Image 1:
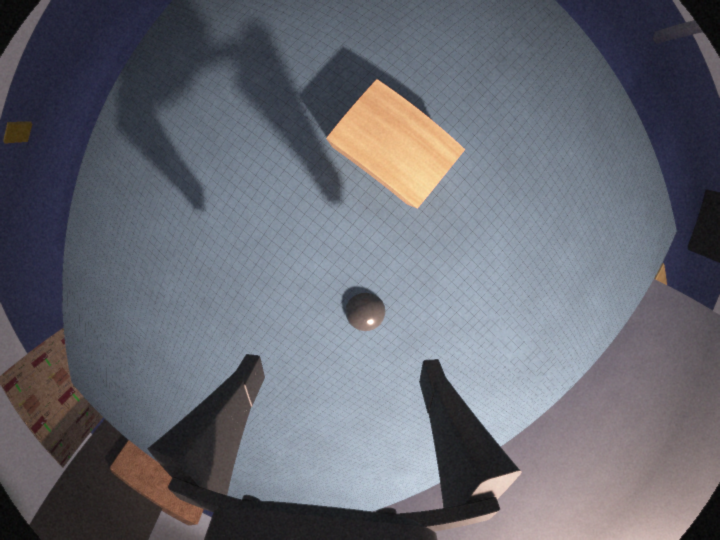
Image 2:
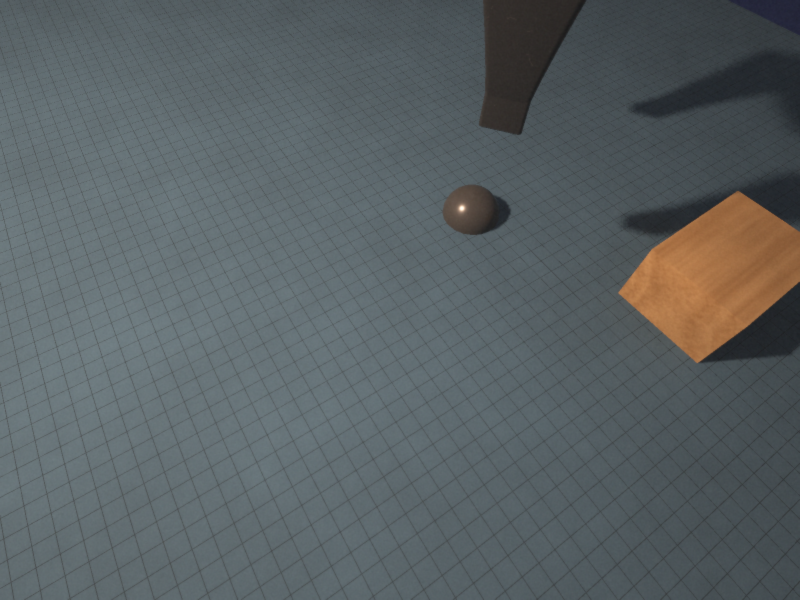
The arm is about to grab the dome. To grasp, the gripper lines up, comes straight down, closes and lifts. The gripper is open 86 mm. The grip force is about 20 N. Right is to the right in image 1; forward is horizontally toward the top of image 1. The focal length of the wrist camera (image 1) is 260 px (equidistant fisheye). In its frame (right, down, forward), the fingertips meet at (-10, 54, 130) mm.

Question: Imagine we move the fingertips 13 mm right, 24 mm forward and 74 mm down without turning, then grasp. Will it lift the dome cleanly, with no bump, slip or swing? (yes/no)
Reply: no
